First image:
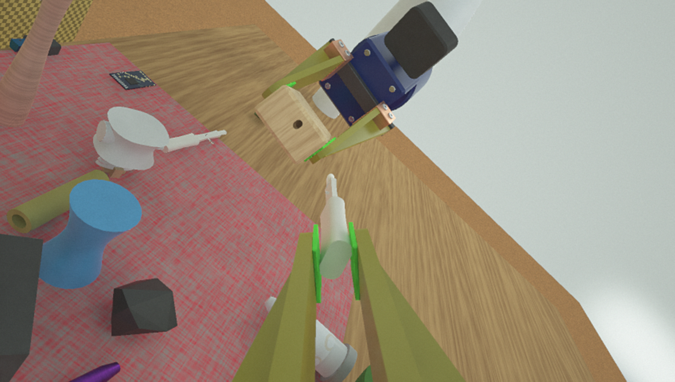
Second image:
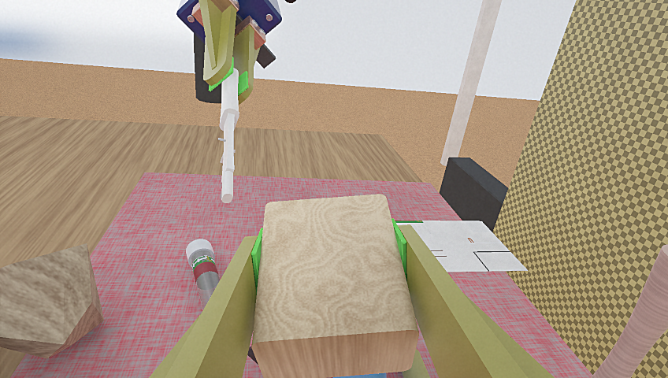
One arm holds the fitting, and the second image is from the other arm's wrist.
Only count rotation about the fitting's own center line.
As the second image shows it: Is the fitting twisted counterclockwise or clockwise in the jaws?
counterclockwise

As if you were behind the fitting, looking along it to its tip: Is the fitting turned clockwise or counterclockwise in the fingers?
clockwise

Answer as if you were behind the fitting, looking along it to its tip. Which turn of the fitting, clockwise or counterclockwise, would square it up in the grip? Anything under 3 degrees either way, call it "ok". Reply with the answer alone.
counterclockwise

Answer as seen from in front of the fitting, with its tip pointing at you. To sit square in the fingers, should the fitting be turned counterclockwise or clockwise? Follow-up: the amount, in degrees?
29.2 degrees clockwise
